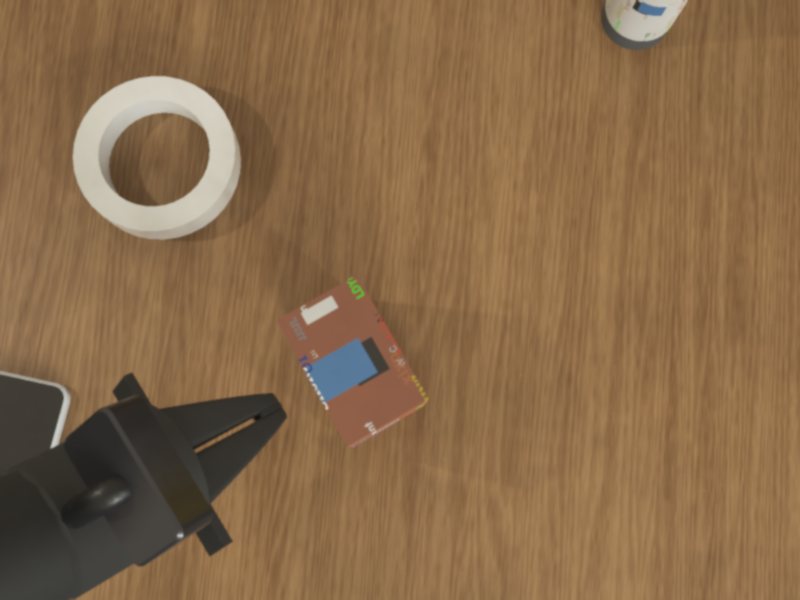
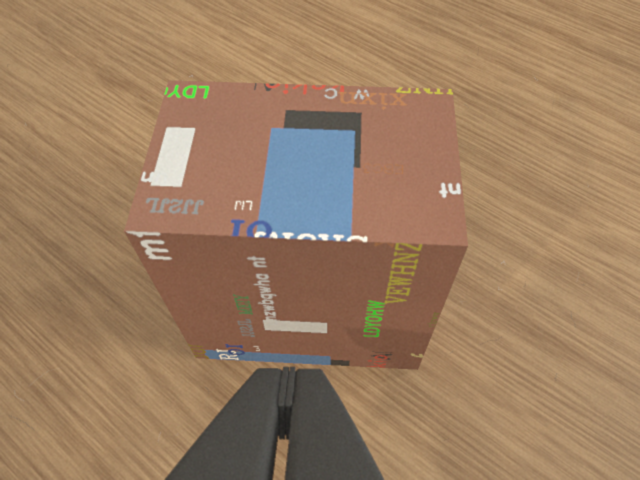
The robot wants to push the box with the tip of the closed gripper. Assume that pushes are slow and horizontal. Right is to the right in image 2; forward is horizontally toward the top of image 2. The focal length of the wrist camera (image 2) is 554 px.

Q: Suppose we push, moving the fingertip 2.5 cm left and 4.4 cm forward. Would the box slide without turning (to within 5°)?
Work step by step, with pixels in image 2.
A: The push goes from [289, 382] to [212, 242].
In image 2, it goes mostly up.
The center of mass is at [307, 241]. Projected to the push's height, it's at [305, 218].
The push's line passes left of the center of mass.
Pushing up, left of the center of mass, turns it clockwise.
Answer: No

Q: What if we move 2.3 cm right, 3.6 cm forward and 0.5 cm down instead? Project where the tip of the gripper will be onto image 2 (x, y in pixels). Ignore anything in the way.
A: [367, 274]
